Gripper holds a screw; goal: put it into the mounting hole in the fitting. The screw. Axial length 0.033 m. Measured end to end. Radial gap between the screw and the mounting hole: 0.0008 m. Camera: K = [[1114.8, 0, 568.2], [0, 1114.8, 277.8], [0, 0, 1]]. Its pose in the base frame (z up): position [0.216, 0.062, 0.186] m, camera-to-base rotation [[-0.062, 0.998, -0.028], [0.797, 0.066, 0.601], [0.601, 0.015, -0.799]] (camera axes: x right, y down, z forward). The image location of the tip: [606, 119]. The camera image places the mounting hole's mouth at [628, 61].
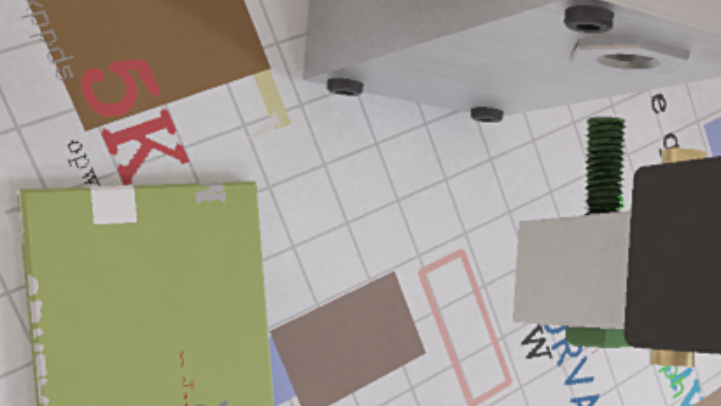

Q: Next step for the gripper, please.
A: Tilt the screw's rear end 2° to the left, pivoting on its tip. Move the screw 2.6 mm to the right and 5.5 mm toward the viewer. Then push it straight in.

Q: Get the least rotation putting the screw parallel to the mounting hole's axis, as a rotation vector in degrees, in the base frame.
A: [0, 0, -3]

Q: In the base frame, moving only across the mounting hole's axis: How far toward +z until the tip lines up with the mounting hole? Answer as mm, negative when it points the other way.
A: 5.9

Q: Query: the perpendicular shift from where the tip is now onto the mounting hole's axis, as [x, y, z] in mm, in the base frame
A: [0.0, -1.4, 5.9]
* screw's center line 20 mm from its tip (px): [602, 256]
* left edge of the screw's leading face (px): [586, 118]
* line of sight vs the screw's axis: 82°
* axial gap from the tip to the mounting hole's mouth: 7.4 mm
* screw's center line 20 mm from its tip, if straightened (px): [596, 255]
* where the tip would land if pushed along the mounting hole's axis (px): [609, 69]
